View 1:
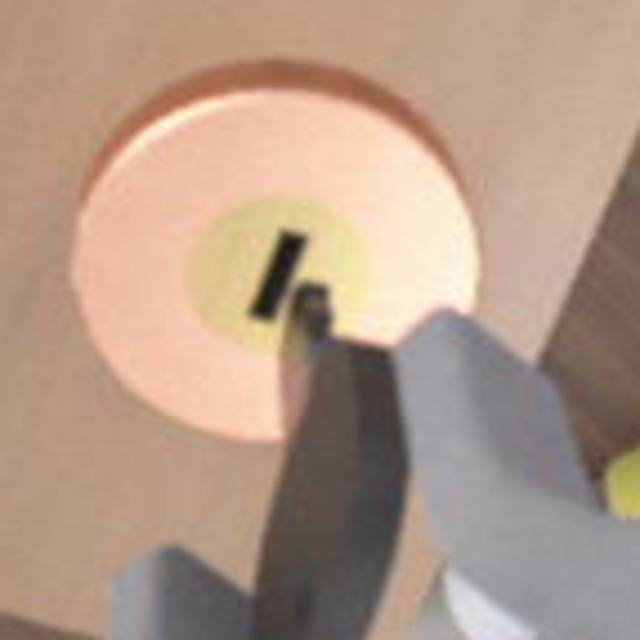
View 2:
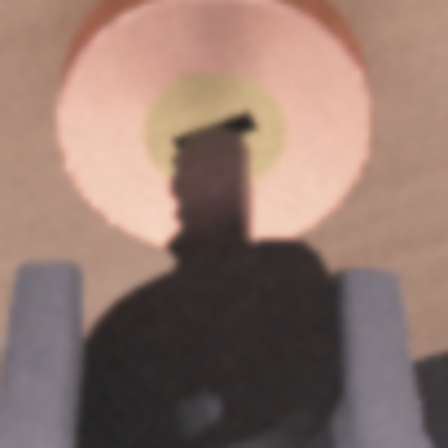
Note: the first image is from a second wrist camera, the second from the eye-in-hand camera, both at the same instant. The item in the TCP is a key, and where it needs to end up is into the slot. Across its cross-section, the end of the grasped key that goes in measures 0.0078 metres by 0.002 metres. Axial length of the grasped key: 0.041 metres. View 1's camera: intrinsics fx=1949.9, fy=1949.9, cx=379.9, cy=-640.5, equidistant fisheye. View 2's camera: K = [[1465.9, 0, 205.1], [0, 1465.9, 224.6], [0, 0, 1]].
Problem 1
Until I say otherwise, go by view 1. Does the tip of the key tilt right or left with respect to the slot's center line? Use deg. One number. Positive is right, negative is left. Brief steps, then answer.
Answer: Tip at [303, 301]
30 mm back along its center line: [325, 530]
If it were straight, that would be at [331, 533]
The difference has a component of 6.3 px left
At about 17.13 px/mm, that's 6.3 / 17.13 = 0.4 mm
Its back end leans asin(0.4 / 30) = 1° that way, so its tip points right
Answer: +1
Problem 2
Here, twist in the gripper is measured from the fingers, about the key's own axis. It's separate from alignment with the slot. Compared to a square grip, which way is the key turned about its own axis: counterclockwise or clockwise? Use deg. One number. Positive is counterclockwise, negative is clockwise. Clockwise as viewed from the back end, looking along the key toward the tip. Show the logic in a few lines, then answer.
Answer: Across its tip, its midline runs from [289, 298] to [316, 304]
Square in the fingers, that would run from [292, 293] to [313, 309]
So it's rolled about 28° counterclockwise
Answer: +28
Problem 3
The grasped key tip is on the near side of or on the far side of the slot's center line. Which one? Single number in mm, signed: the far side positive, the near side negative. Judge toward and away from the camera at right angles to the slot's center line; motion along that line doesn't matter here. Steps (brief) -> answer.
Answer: View 1: tip at [303, 301], slot at [278, 276]
View 2: tip at [207, 137], slot at [214, 133]
Let g be the gap along the axis, d the offset away from view 1's camera, and s the offset to the right in view 1
s ≈ 1.6 mm
In view 1 it looks 2.0 mm out along the axis: 0.47 g + 0.88 d - 0.01 s = 2.0
In view 2 it looks 0.3 mm out along the axis: 0.56 g - 0.61 d - 0.56 s = 0.3
Solving: g = 2.9 mm, d = 0.7 mm
Answer: +0.7
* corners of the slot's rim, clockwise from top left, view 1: [281, 226], [311, 235], [274, 325], [244, 317]
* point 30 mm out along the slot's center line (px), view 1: [300, 500]
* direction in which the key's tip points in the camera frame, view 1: [-0.08, -0.01, 1.00]
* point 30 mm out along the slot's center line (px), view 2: [214, 346]
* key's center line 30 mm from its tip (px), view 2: [205, 361]
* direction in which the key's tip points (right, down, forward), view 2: [0.00, -0.63, 0.78]
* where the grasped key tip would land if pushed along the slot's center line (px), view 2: [207, 119]
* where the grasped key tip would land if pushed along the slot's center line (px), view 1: [300, 282]
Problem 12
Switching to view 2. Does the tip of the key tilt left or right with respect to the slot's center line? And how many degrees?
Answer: 0°
